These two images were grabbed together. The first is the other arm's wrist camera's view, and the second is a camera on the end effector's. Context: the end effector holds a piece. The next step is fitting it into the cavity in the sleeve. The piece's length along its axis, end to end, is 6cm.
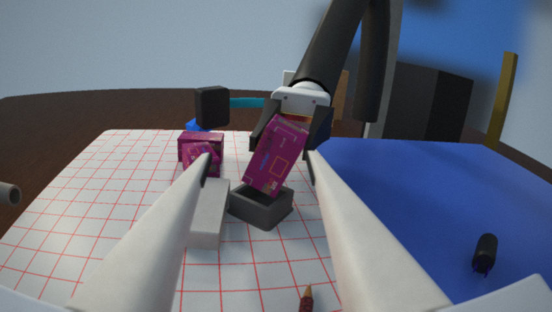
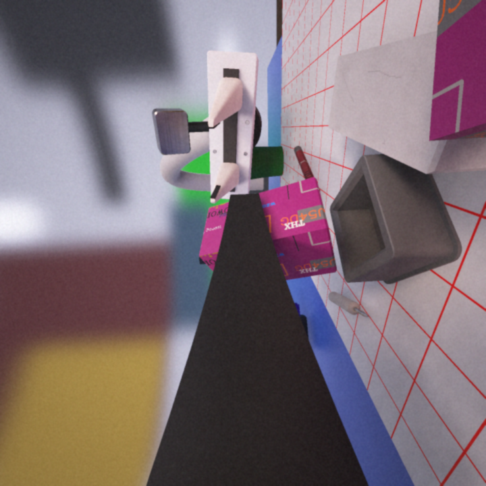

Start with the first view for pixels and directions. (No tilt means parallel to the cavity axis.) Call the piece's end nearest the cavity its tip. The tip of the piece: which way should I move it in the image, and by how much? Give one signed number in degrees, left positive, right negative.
-18°
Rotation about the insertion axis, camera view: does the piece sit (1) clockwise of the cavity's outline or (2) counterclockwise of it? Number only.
2
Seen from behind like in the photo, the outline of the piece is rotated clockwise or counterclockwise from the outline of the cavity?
counterclockwise
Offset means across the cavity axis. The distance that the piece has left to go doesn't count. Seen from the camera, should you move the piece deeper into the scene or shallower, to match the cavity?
Deeper
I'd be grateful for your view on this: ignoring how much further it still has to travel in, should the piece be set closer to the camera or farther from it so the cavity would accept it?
farther
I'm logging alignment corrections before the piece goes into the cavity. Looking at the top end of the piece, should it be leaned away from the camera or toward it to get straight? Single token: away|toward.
away
